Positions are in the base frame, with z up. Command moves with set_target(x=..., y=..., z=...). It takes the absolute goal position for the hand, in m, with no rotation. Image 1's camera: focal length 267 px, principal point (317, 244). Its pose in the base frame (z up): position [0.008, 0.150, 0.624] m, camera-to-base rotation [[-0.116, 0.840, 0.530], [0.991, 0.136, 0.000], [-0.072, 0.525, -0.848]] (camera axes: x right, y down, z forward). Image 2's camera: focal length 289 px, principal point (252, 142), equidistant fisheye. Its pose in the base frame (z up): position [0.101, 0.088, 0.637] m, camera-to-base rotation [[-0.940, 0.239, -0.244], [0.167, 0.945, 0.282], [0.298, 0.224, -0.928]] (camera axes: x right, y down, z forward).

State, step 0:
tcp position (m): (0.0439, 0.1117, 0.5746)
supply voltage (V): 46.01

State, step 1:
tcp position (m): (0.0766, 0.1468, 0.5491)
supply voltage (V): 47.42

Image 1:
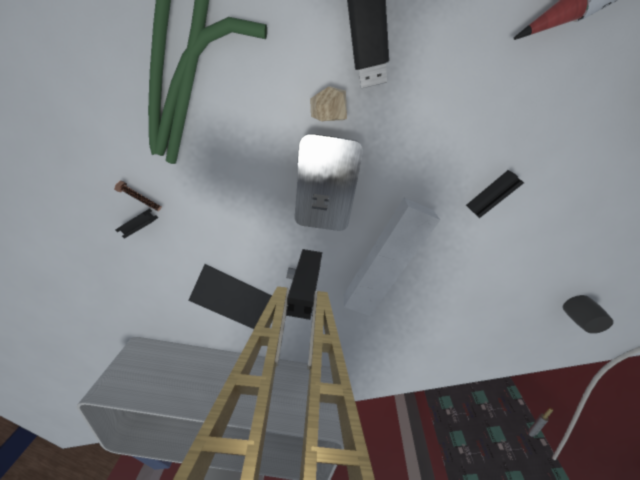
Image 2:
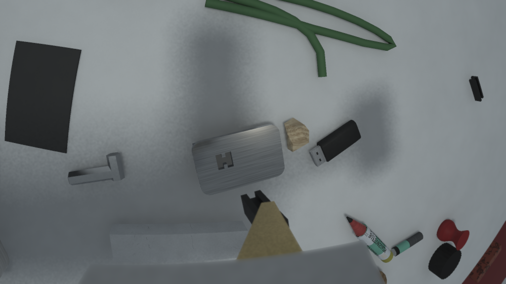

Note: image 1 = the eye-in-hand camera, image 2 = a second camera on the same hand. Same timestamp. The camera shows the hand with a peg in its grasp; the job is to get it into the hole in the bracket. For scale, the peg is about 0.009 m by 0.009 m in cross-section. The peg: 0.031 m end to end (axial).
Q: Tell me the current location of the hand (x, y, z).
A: (0.0766, 0.1468, 0.5491)
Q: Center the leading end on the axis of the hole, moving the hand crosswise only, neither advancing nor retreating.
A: set_target(x=0.0756, y=0.1468, z=0.5491)
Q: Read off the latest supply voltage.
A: 47.42 V
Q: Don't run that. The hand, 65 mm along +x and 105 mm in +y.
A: set_target(x=0.1416, y=0.2518, z=0.5491)
